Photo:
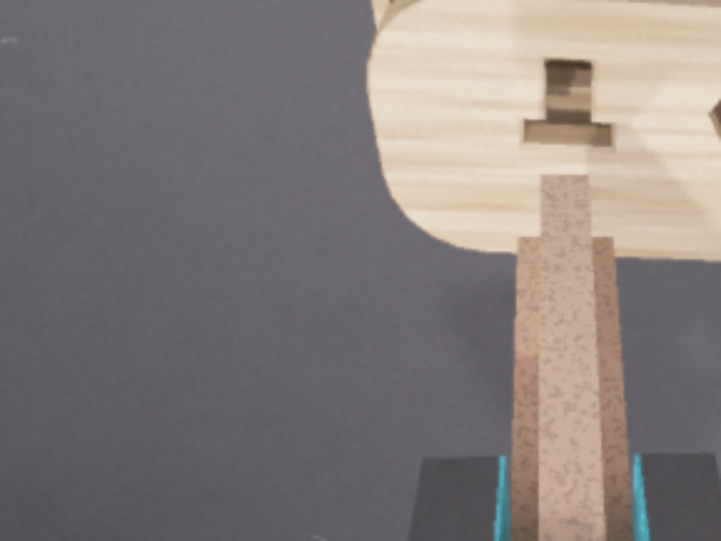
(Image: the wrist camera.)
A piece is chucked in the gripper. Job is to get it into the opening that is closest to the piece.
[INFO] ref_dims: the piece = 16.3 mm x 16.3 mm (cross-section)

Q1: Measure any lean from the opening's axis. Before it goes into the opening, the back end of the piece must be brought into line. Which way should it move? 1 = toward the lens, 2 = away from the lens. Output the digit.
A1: 2

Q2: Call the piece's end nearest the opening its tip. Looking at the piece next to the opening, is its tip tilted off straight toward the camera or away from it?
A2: Its tip is tilted off away from the camera.

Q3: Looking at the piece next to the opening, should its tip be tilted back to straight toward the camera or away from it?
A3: Its tip should be tilted back toward the camera.
